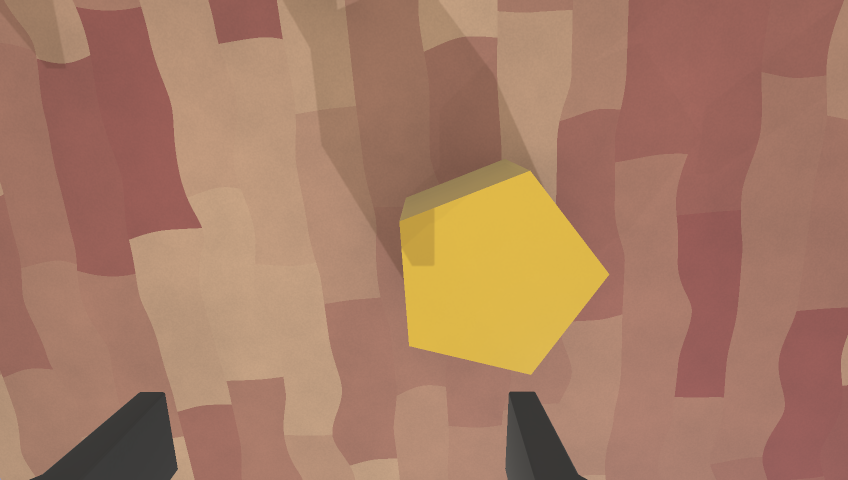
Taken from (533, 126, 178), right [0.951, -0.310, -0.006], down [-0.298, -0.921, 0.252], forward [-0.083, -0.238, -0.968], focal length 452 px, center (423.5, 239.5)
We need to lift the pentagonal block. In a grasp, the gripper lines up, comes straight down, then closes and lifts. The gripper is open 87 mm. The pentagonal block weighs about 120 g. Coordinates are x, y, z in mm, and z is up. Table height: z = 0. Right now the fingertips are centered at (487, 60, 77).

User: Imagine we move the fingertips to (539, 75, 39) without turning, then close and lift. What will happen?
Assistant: It's held firmly, and lifts cleanly.

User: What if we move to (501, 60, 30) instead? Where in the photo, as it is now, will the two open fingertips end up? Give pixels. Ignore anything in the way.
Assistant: (277, 335) and (521, 335)
